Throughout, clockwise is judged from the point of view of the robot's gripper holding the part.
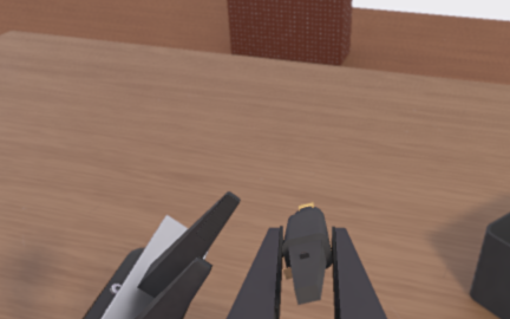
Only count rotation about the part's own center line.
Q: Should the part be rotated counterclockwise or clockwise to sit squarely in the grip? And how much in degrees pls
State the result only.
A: 13° clockwise
